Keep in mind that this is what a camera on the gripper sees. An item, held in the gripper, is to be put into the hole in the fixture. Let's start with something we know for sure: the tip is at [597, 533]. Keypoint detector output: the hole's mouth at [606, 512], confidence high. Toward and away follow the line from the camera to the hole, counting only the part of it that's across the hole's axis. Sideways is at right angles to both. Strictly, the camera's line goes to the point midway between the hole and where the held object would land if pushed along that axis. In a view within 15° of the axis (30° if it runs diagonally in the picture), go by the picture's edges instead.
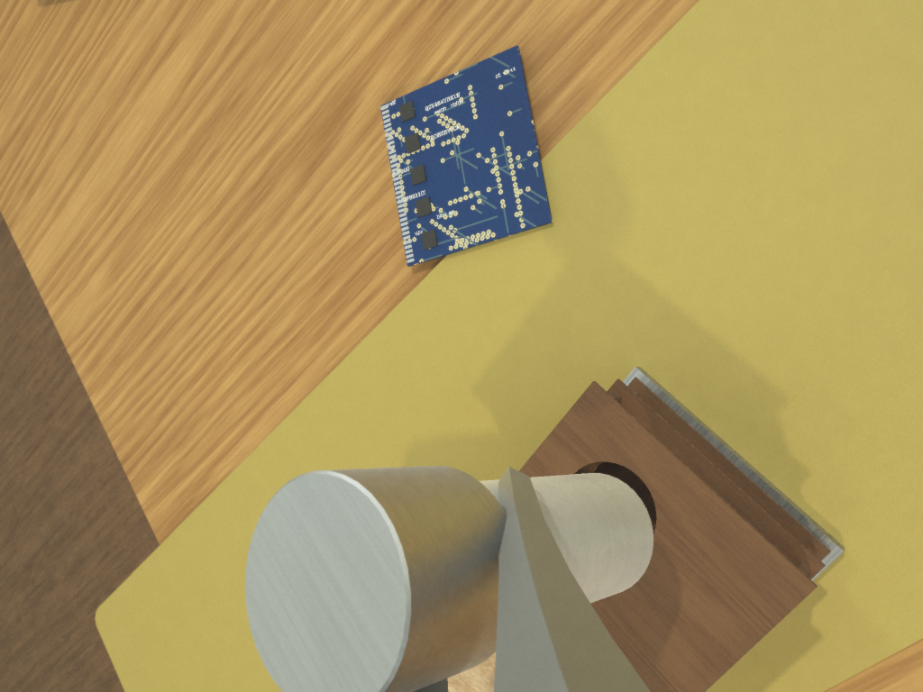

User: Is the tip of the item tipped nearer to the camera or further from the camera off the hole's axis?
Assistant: Nearer
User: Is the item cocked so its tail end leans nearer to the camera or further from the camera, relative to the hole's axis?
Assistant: Further
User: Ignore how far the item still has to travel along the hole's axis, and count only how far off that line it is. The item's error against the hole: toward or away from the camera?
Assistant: Toward
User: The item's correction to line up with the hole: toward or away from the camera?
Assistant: Away
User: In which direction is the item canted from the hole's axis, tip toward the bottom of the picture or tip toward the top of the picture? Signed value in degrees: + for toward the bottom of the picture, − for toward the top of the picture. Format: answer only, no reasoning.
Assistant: +8
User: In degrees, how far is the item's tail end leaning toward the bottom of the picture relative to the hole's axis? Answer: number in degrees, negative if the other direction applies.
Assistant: -8
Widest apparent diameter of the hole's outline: 105 px
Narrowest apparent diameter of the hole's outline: 92 px
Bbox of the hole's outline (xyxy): [559, 462, 656, 563]
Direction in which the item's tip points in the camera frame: [0.60, 0.10, 0.79]
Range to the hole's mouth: 24.1 cm
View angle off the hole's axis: 23°
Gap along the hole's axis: 38 mm
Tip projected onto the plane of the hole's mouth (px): [642, 506]
